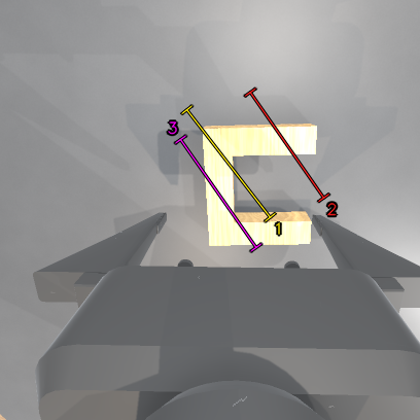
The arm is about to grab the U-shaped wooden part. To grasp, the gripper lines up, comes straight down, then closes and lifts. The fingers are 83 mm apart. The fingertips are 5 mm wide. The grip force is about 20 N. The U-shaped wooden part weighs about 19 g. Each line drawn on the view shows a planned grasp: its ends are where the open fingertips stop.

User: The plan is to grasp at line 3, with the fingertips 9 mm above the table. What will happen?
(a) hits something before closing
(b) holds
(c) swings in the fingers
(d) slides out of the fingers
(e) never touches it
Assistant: d
